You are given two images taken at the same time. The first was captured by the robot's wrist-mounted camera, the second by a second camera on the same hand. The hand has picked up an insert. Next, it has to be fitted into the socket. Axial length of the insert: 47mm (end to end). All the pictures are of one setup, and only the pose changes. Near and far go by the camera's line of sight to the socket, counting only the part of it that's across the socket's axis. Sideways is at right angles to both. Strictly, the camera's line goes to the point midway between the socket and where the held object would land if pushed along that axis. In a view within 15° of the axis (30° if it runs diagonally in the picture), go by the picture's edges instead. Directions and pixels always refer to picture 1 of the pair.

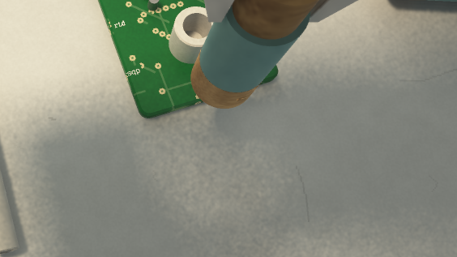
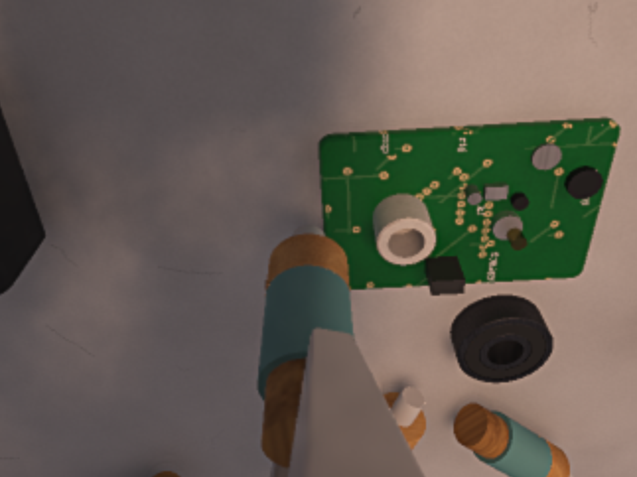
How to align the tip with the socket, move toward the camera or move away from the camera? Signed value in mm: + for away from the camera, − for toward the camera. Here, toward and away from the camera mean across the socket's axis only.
+18.0
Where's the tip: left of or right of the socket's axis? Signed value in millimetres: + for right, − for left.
+12.2
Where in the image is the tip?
(212, 94)
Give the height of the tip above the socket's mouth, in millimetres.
1.2 mm

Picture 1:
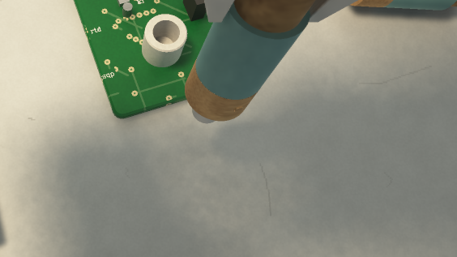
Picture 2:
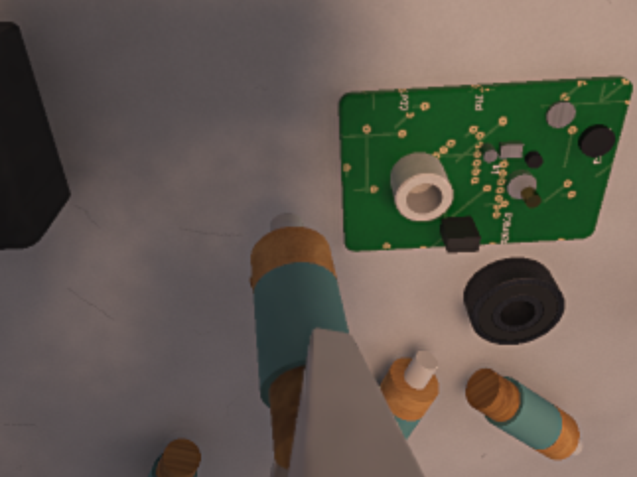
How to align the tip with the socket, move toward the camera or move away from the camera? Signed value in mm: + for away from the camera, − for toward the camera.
+24.5
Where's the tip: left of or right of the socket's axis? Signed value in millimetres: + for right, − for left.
+18.8
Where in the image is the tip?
(205, 112)
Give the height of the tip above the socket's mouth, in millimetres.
9.8 mm

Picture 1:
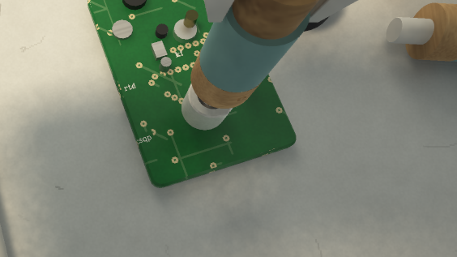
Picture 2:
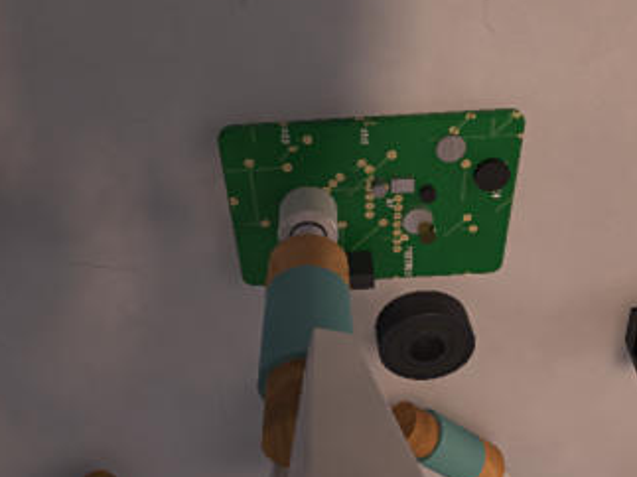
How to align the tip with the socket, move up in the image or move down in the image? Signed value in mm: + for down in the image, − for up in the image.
0.0
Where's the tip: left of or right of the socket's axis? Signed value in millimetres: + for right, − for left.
0.0
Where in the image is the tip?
(212, 94)
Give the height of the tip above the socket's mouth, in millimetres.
0.3 mm
